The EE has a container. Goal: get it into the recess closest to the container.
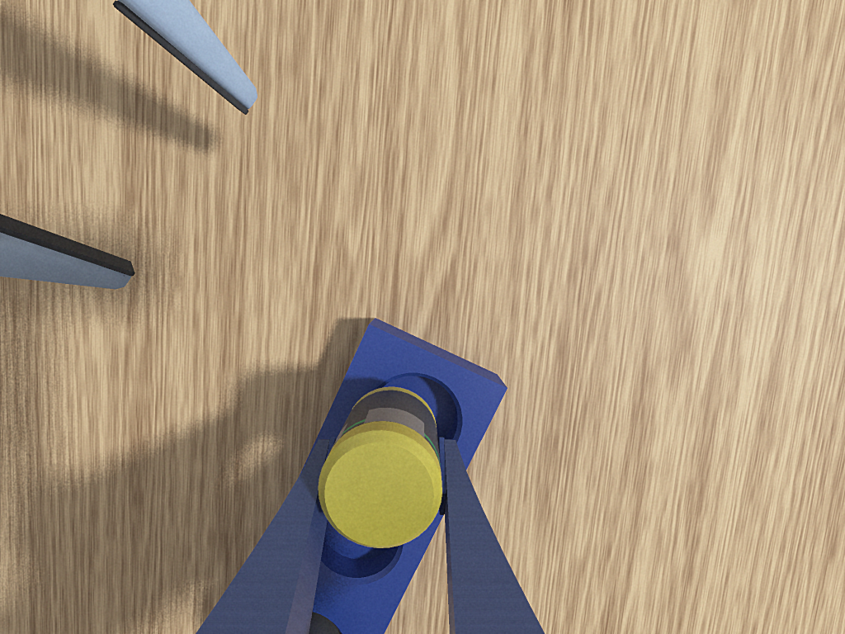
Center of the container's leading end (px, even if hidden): (392, 428)
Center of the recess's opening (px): (413, 421)
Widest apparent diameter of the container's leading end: 76 px
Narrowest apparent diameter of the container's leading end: 73 px
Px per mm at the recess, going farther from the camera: 2.8
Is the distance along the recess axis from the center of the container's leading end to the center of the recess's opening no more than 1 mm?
No
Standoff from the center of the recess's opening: 9 mm
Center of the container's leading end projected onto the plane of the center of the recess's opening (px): (394, 417)
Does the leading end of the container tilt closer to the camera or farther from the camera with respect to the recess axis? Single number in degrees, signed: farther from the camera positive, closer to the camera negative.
0
